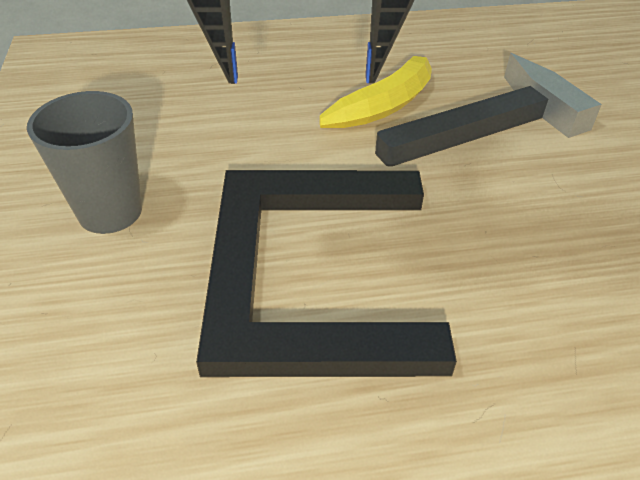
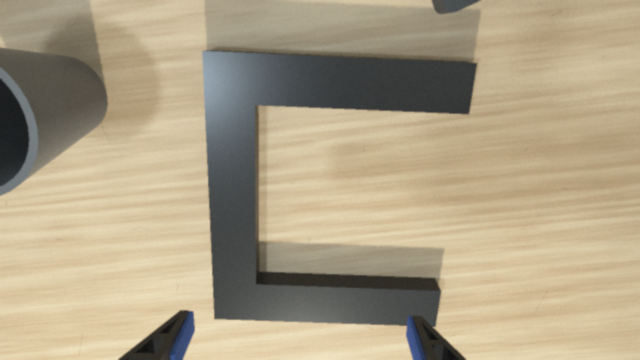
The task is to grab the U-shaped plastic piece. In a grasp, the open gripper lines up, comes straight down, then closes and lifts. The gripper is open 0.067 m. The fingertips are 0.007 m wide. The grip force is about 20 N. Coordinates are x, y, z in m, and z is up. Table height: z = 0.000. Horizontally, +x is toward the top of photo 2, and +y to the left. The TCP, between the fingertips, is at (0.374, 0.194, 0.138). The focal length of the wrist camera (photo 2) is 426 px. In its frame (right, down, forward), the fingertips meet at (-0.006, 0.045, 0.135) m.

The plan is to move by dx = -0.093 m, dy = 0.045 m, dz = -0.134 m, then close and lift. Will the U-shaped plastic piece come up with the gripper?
No.

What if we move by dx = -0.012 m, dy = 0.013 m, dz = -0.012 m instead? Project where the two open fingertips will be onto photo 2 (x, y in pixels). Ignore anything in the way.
(169, 326) and (360, 331)
